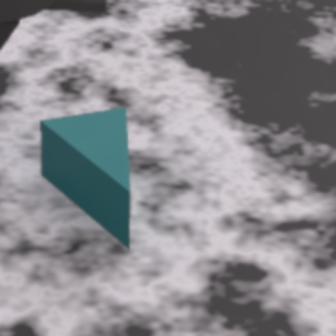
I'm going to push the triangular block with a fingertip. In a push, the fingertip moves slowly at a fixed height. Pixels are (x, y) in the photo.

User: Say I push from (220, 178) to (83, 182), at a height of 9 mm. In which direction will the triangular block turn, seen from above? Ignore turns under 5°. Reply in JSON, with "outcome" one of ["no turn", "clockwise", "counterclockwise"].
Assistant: {"outcome": "clockwise"}
